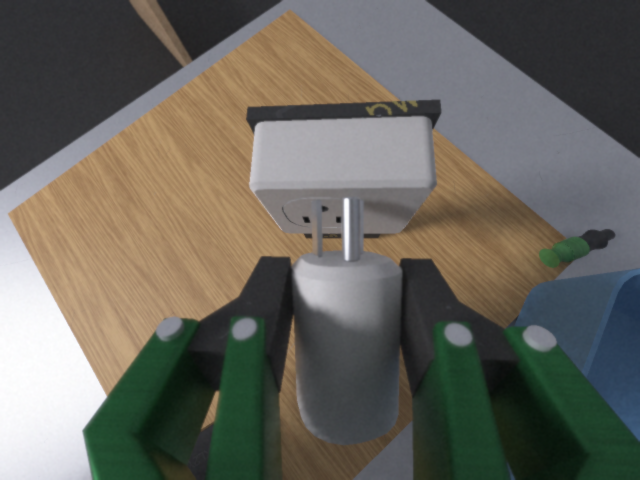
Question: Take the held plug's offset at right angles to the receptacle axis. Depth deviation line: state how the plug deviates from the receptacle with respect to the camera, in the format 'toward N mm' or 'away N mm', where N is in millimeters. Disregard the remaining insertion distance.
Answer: toward 22 mm
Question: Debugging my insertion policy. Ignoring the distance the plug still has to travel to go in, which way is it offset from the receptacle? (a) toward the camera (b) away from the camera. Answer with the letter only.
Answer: a
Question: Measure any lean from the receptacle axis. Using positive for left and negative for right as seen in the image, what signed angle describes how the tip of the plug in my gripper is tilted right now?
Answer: 2°
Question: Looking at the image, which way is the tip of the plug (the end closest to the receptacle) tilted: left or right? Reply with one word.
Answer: left
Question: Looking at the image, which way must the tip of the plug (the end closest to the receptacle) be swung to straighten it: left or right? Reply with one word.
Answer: right
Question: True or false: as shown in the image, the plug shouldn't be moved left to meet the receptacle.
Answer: False
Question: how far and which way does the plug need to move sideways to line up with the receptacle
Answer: 7 mm left
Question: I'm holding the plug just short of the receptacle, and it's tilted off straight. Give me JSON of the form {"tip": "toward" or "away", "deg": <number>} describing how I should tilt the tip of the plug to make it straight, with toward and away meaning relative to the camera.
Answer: {"tip": "away", "deg": 22}
